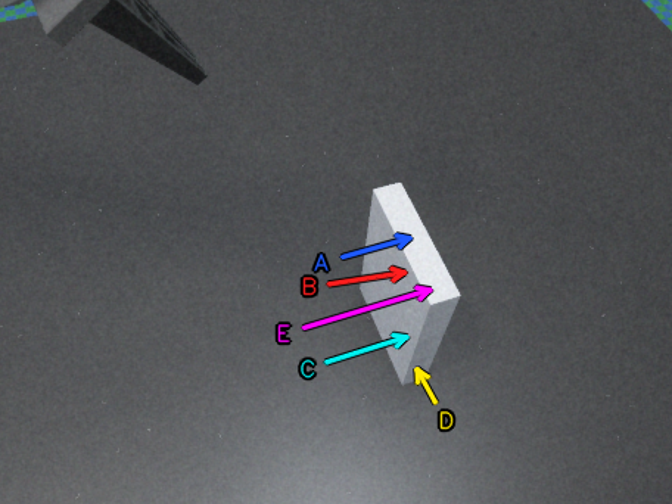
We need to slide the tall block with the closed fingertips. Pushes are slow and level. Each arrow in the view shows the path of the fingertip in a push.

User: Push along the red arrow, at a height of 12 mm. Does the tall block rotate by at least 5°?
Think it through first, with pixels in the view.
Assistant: The push goes from (329, 284) to (404, 272).
In the view, it goes mostly right.
The center of mass is at (401, 291). Projected to the push's height, it's at (393, 321).
The push's line passes above the center of mass.
Pushing right, above the center of mass, turns it clockwise.
Answer: Yes
